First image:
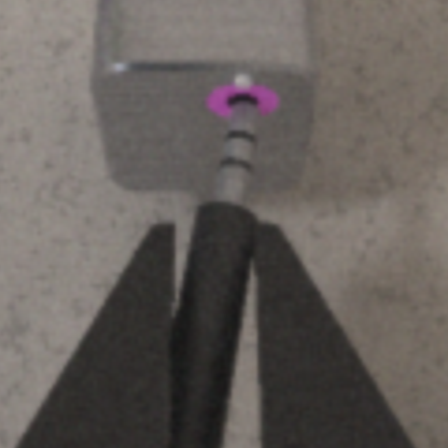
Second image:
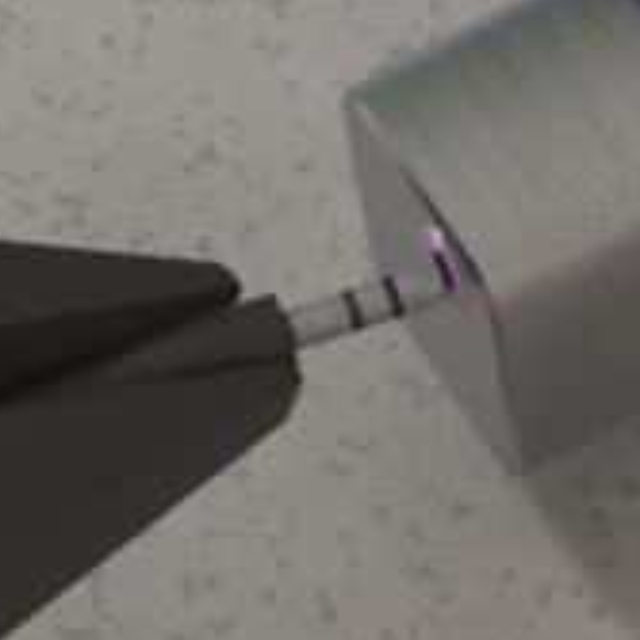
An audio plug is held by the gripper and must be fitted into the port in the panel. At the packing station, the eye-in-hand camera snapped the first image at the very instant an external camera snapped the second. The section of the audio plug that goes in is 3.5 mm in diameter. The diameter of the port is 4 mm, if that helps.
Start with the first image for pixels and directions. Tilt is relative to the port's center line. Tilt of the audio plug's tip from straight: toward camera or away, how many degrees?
Away, 3°
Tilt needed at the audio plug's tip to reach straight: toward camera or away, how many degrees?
Toward, 3°
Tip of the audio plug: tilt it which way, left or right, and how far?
10° to the left
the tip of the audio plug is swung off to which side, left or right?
right
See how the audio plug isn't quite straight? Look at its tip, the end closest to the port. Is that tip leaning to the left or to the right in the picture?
Right
